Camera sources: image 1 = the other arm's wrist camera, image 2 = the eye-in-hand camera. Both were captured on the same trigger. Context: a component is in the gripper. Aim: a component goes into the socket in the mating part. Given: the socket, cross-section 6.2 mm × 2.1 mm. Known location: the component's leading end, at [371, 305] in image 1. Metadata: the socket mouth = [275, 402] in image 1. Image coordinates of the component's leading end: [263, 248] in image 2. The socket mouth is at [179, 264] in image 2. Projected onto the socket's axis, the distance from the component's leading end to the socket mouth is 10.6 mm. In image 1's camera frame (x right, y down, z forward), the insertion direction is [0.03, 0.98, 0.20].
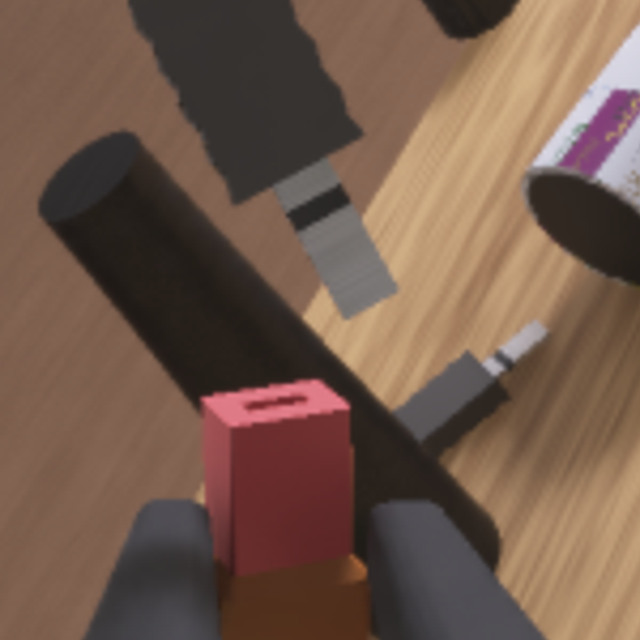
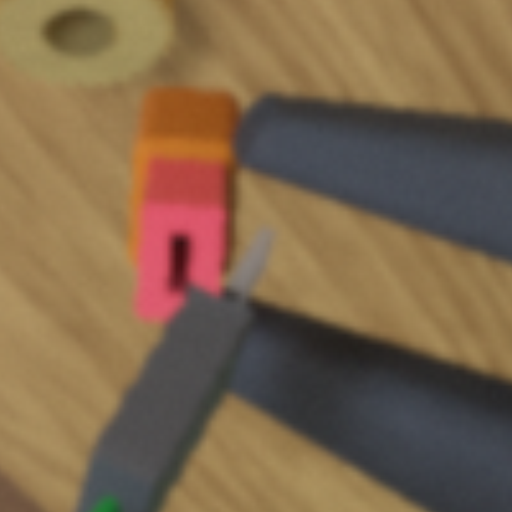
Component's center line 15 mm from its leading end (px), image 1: [288, 154]
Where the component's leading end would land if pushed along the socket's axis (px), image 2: [261, 208]
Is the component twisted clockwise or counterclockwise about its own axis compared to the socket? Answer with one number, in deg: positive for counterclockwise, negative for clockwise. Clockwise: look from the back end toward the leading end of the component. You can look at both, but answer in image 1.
-14
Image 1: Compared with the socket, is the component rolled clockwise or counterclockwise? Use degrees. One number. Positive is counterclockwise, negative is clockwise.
-14
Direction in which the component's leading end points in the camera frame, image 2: [0.51, -0.55, 0.66]
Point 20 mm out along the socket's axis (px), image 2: [173, 347]
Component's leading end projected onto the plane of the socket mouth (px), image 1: [372, 420]
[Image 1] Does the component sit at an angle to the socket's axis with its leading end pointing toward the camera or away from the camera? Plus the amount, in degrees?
10° toward
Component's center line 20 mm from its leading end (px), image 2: [176, 398]
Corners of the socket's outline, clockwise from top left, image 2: [170, 232], [192, 234], [188, 295], [166, 293]
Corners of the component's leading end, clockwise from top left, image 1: [343, 319], [397, 290], [400, 290], [345, 321]
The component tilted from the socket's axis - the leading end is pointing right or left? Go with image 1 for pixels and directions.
Right
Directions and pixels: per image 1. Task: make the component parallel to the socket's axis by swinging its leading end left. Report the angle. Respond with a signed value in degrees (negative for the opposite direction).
+28
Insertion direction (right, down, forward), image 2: [0.21, -0.26, 0.94]
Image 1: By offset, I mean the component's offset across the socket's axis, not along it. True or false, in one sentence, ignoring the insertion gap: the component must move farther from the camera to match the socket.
True, it must move farther from the camera.
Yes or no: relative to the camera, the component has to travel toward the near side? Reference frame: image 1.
No
